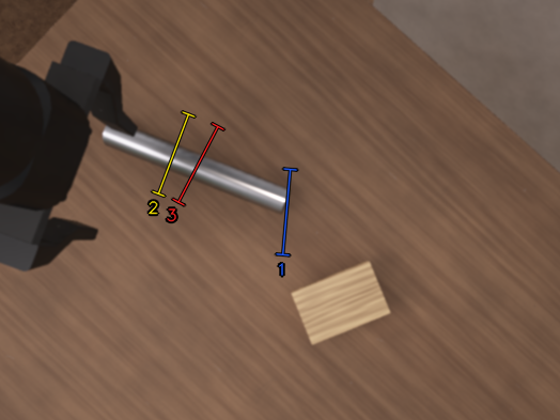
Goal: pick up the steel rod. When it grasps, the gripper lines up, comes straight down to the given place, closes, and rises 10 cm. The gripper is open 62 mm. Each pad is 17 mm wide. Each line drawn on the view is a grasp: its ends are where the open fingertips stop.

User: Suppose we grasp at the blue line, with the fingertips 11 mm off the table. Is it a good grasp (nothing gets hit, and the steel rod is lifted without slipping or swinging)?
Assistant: No.
